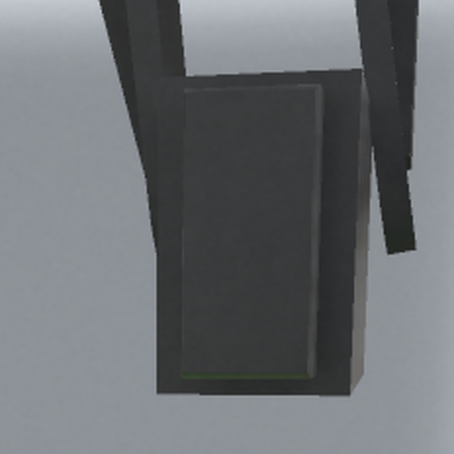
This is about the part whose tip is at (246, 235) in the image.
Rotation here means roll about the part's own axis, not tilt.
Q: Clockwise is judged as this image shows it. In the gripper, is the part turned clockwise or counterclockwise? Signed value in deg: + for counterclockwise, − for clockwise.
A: -10
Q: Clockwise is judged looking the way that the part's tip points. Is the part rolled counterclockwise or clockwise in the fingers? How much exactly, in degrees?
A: counterclockwise, 10 degrees
